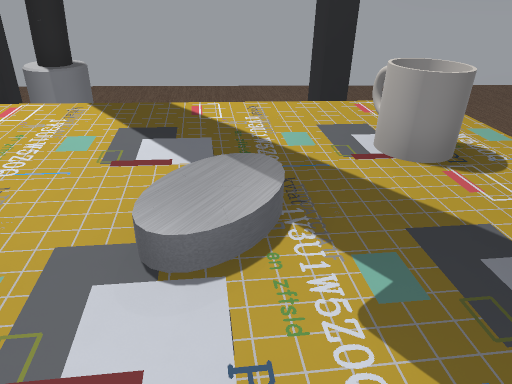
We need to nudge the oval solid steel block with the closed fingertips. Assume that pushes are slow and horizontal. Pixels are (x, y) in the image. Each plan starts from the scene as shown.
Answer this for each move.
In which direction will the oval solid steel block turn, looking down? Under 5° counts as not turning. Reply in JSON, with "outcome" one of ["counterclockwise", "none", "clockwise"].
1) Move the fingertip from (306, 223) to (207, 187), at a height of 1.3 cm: {"outcome": "counterclockwise"}
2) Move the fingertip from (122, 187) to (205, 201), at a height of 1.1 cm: {"outcome": "none"}
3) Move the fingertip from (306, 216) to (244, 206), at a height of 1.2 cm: {"outcome": "none"}
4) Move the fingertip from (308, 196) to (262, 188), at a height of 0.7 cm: {"outcome": "counterclockwise"}
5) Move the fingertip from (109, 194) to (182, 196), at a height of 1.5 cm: {"outcome": "none"}
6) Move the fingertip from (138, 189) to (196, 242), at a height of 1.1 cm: {"outcome": "counterclockwise"}
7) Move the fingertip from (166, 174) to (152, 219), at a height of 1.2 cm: {"outcome": "counterclockwise"}
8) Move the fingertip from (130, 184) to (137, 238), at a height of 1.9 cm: {"outcome": "counterclockwise"}
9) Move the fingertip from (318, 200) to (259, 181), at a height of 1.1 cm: {"outcome": "counterclockwise"}
